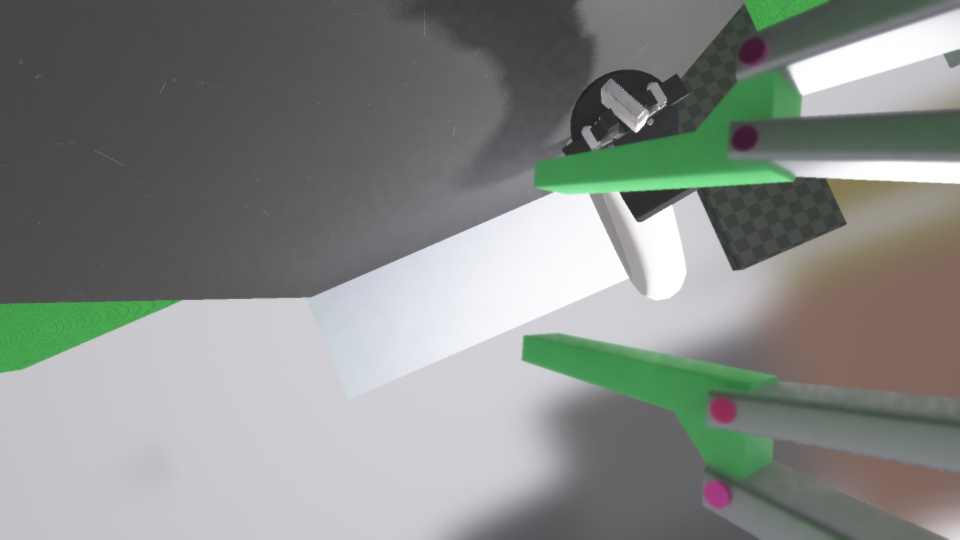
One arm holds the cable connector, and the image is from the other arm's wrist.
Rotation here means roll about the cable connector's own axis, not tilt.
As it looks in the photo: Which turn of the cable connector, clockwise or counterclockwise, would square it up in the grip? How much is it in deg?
clockwise, 16°
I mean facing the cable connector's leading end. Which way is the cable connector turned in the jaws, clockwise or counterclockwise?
counterclockwise
